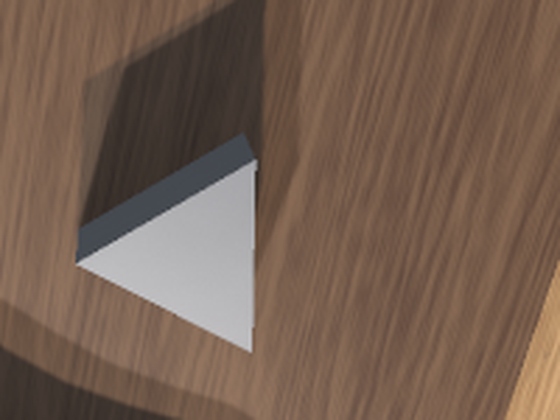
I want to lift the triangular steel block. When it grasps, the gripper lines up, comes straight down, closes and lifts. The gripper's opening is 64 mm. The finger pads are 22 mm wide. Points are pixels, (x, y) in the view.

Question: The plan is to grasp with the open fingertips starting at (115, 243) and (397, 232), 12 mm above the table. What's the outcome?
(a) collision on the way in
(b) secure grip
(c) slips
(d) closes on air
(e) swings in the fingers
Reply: a
